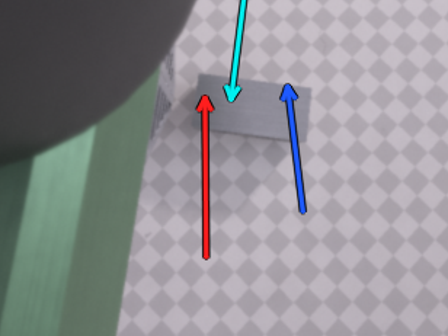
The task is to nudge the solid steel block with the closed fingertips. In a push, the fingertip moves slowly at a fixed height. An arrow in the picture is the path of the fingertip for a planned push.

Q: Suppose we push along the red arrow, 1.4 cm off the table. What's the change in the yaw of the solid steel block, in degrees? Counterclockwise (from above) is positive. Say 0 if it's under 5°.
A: -39

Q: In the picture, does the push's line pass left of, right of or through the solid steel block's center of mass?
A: Left of it

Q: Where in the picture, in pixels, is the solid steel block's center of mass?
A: (250, 109)
